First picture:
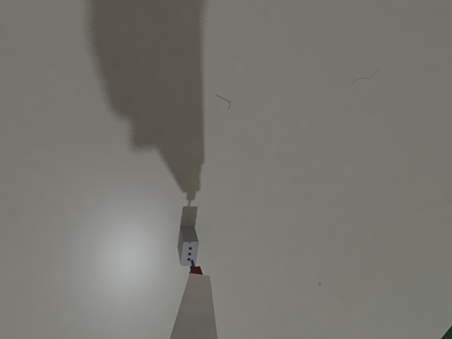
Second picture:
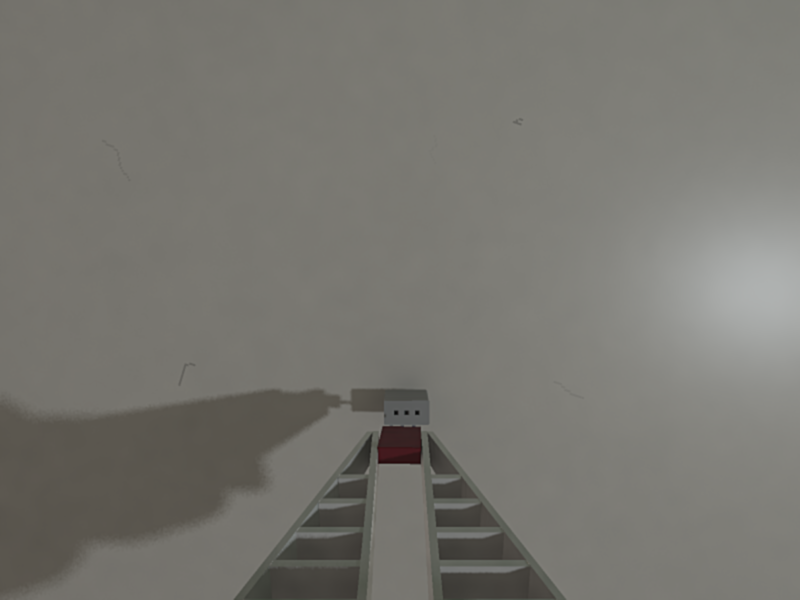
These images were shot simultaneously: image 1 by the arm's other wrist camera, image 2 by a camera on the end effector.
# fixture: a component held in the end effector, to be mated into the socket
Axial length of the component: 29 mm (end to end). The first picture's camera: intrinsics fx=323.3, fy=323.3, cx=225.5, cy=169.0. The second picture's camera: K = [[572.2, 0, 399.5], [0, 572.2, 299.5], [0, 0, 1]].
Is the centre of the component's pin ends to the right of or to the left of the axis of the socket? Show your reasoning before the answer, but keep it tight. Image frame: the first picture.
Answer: Tip at (191, 266), socket at (189, 254)
Gap along the axis ≈ 12.1 mm
Pushed straight in, it lands at (187, 251)
Its miss has a component of 1.4 px to the left
Scale that way ≈ 1.92 px/mm
Offset = 1.4 / 1.92 = 0.7 mm
Answer: left
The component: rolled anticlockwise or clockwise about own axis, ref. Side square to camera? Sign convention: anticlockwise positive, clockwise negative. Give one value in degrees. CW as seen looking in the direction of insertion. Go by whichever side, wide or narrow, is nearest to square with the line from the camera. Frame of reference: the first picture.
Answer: -20
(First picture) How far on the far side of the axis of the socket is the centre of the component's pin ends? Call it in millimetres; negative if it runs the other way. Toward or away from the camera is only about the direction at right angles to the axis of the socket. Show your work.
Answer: The first picture: tip at (191, 266), socket at (189, 254)
The second picture: tip at (402, 427), socket at (406, 412)
Let g be the gap along the axis, d the offset away from the first picture's camera, and s the offset to the right in the first picture
s ≈ -0.7 mm
In the first picture it looks 6.0 mm out along the axis: 0.61 g + 0.79 d = 6.0
In the second picture it looks -1.5 mm across the axis (right is positive): 0.97 d - 0.25 s = -1.5
Solving: g = 12.1 mm, d = -1.7 mm
Answer: -1.7
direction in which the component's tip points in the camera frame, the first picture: [-0.28, -0.35, 0.90]
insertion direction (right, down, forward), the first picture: [-0.24, -0.38, 0.90]
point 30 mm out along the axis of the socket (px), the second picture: (407, 441)
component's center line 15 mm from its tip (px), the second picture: (400, 440)
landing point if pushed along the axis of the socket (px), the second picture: (402, 416)
